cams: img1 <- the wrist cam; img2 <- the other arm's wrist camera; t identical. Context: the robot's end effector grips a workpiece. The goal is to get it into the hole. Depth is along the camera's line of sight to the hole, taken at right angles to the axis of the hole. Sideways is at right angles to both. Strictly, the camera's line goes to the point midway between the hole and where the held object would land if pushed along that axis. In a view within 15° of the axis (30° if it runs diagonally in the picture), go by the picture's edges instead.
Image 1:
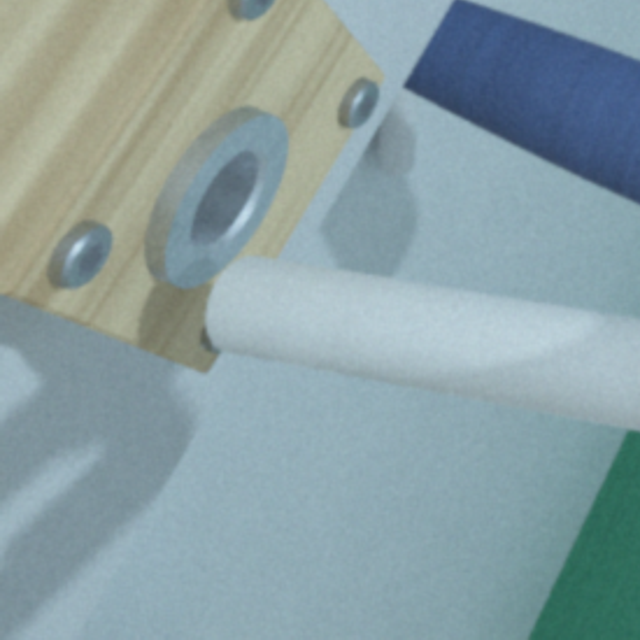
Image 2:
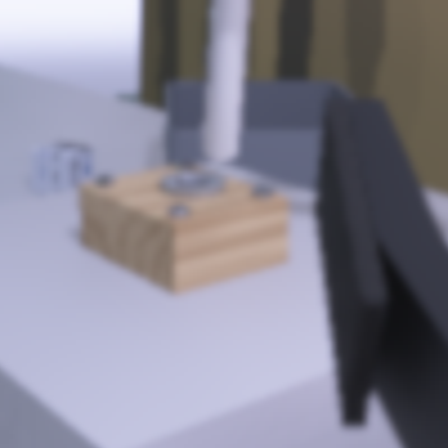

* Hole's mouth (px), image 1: (230, 200)
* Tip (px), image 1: (242, 304)
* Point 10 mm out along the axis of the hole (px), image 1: (314, 238)
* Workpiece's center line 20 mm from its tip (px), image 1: (410, 333)
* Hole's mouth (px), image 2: (193, 180)
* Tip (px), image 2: (220, 151)
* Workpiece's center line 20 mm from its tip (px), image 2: (224, 91)
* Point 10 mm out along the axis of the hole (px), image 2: (193, 146)
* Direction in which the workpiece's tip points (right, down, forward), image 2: [-0.04, 0.86, 0.52]
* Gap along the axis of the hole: 8 mm
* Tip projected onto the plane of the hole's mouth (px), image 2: (220, 176)
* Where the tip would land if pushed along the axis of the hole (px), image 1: (177, 274)

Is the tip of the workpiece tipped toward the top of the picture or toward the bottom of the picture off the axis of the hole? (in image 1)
Down

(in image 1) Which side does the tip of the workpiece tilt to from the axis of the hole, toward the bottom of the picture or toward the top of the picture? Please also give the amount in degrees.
11.2° down

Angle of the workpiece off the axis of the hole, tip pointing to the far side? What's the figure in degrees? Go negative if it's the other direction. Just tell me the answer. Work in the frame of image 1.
17.7

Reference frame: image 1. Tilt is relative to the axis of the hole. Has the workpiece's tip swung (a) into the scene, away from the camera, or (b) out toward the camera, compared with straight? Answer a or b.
a

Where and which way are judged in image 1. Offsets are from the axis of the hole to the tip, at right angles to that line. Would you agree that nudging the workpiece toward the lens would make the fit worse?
Yes

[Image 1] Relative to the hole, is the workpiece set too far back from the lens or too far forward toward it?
Too far forward toward the lens, 2 mm.
